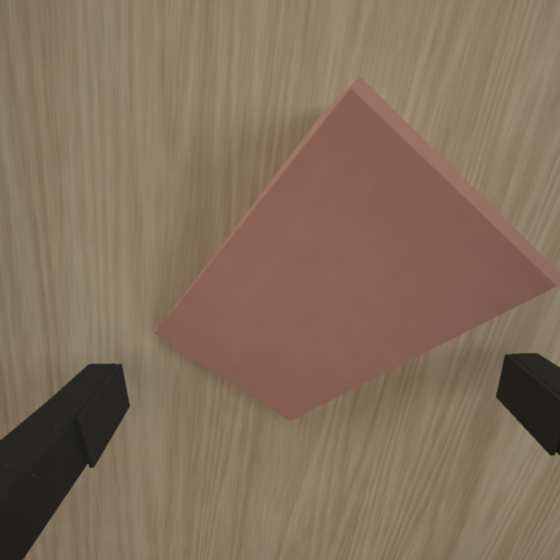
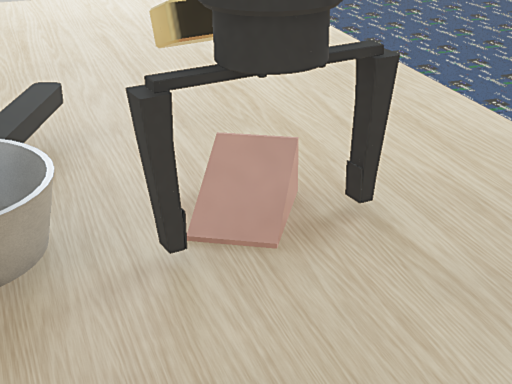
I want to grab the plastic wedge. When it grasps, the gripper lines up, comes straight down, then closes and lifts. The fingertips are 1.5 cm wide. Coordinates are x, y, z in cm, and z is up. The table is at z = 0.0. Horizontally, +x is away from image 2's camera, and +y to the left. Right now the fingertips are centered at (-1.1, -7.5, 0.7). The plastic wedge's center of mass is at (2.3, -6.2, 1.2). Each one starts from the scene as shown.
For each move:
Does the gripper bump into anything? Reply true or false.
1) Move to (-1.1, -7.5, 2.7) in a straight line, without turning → false
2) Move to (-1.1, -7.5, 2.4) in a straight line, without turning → false
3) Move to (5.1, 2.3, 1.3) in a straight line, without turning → true
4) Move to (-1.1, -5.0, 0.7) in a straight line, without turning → false
